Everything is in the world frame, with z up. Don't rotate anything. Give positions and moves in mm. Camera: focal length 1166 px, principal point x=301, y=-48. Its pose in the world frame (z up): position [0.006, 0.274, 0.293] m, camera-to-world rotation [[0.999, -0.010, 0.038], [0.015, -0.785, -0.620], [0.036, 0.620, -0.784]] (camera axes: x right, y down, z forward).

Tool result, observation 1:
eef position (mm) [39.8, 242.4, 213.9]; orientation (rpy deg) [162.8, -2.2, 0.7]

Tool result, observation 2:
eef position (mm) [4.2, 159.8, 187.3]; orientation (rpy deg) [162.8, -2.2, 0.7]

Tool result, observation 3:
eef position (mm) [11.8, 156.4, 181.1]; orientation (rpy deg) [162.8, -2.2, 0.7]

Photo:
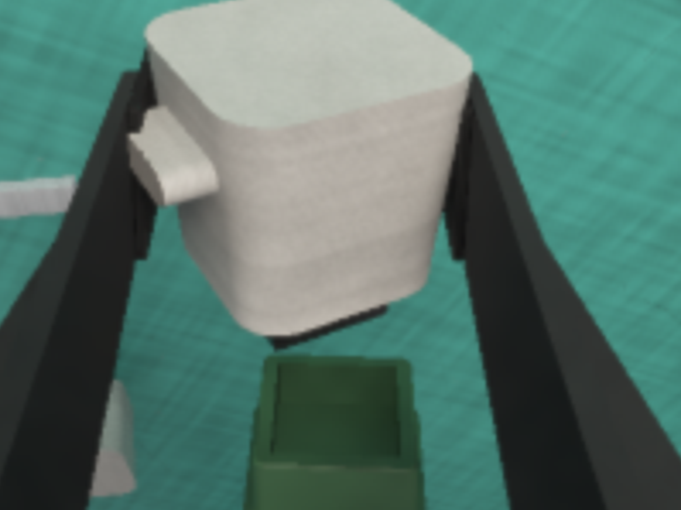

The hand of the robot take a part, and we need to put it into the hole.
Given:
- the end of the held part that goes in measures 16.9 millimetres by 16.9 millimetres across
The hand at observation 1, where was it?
[39.8, 242.4, 213.9]

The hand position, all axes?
[11.8, 156.4, 181.1]

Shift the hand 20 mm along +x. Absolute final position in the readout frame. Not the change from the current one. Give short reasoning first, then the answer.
Now at [11.8, 156.4, 181.1]
Move by [20.0, 0.0, 0.0]
x: 11.8 + 20.0 = 31.8
y: 156.4 + 0.0 = 156.4
z: 181.1 + 0.0 = 181.1
So: [31.8, 156.4, 181.1]

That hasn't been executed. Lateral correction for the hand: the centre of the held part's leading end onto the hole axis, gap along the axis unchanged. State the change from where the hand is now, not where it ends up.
[4.7, 0.9, 2.8]
